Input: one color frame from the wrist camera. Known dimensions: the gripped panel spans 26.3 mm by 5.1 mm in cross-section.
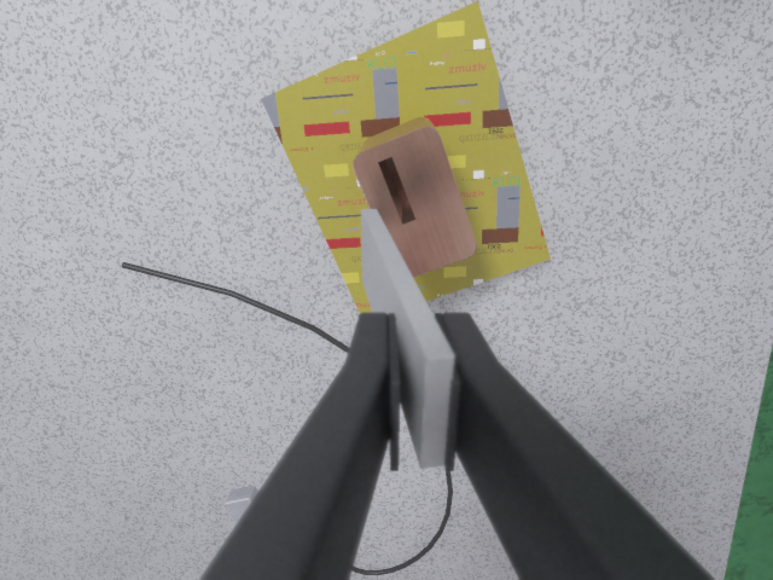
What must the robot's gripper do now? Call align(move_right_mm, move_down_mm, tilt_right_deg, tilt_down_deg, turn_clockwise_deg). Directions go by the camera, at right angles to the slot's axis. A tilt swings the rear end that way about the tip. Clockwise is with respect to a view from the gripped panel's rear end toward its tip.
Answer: align(9.5, -11.9, -11, -3, -22)
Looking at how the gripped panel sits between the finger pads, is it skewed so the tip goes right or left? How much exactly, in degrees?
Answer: left, 9 deg
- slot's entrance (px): (397, 191)
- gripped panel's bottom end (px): (368, 245)
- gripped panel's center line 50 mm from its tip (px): (396, 313)
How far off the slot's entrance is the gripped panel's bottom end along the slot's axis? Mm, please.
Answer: Unclear from nearly end-on: roughly 23 to 44 mm. A look from the side would settle it.
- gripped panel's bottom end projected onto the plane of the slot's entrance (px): (373, 220)
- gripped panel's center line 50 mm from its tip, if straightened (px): (357, 306)
